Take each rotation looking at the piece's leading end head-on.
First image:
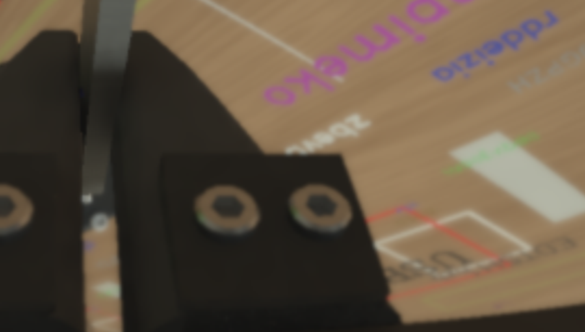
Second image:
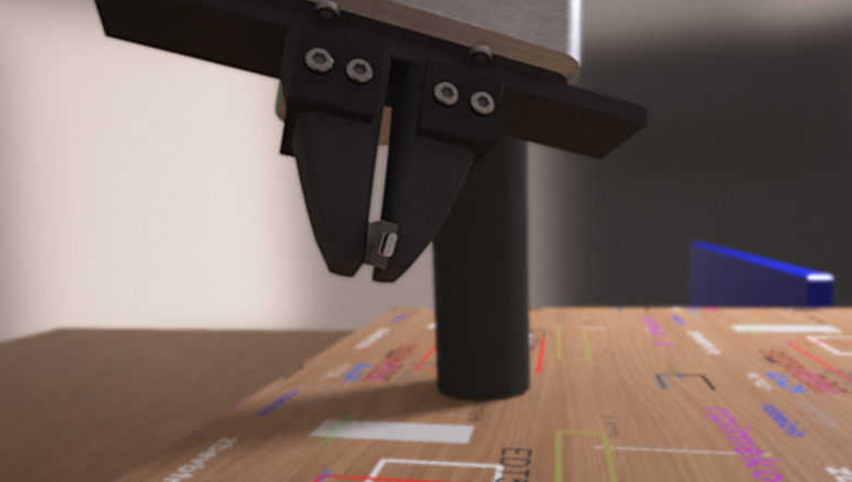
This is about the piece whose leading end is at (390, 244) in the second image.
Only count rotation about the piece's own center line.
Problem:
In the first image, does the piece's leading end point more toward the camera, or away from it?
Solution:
Away
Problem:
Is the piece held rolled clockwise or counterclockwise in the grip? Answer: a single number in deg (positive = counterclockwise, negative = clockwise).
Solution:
-6
